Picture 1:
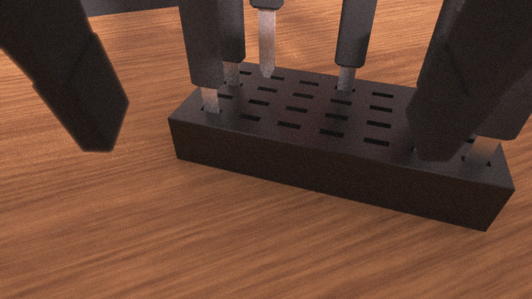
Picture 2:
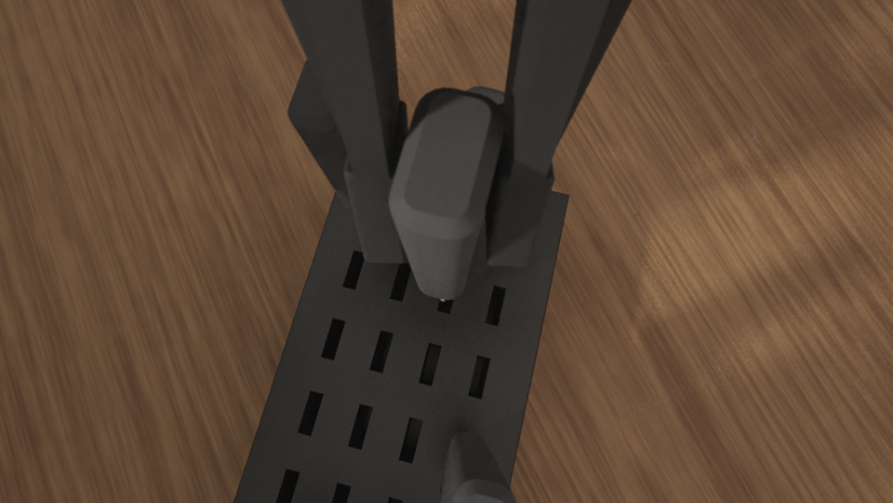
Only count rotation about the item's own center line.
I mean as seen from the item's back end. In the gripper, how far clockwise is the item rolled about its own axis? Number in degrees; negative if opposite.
13
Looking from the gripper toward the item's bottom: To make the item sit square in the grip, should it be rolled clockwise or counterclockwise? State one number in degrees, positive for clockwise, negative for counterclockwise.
-13
